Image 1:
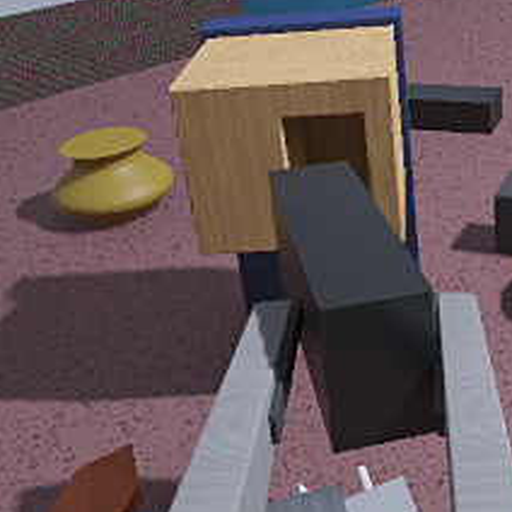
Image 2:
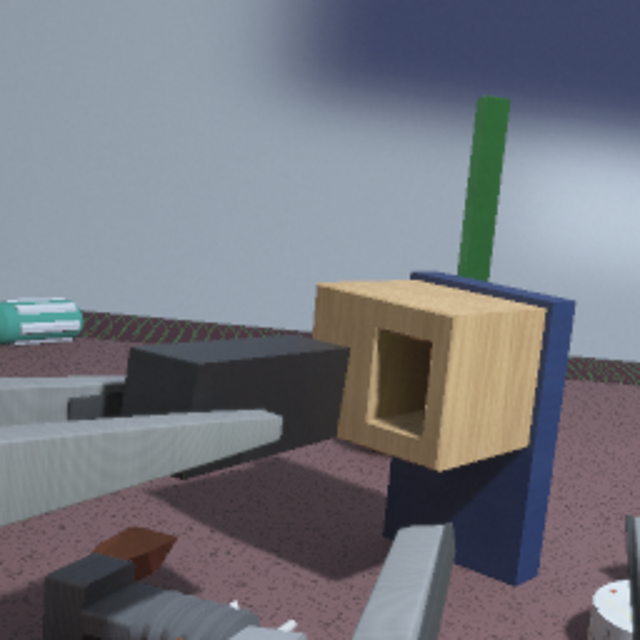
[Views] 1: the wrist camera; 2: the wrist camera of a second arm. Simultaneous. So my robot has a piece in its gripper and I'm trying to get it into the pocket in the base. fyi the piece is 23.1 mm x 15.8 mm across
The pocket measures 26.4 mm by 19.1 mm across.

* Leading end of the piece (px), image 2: (315, 386)
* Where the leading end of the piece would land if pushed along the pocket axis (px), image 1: (325, 159)
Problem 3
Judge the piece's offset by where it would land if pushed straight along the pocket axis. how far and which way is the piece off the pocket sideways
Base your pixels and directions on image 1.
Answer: 1.0 mm left
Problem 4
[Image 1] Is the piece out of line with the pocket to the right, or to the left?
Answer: left
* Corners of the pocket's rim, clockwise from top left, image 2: (377, 330), (430, 343), (420, 437), (368, 420)
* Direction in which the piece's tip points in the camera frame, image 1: [-0.25, -0.30, 0.92]
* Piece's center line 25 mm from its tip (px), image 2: (259, 395)
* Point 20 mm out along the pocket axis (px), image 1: (321, 205)
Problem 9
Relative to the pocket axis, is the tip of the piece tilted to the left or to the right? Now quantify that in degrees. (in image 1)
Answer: 13° left
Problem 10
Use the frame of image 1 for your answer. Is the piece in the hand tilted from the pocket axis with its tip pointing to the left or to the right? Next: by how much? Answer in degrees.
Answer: 13° left
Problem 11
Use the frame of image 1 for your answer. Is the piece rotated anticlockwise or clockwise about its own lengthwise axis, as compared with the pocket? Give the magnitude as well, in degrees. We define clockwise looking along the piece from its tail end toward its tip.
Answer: 1° clockwise
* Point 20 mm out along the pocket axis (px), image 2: (348, 391)
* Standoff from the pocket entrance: 31.5 mm
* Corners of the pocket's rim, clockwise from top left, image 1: (281, 119), (363, 114), (373, 215), (295, 220)
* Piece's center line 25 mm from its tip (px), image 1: (335, 268)
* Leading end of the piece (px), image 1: (313, 218)
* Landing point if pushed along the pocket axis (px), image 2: (398, 374)
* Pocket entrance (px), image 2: (398, 383)
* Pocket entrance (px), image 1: (328, 168)
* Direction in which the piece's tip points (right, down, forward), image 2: [0.25, -0.08, 0.96]
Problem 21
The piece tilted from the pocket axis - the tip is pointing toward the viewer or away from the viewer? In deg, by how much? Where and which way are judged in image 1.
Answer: 9° away
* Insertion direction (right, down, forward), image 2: [0.50, -0.10, 0.86]
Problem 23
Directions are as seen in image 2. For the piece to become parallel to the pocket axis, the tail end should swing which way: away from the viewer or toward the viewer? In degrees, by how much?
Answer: 16° away
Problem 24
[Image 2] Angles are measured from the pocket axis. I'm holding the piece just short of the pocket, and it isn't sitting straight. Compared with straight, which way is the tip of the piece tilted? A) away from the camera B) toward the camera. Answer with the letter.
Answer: A
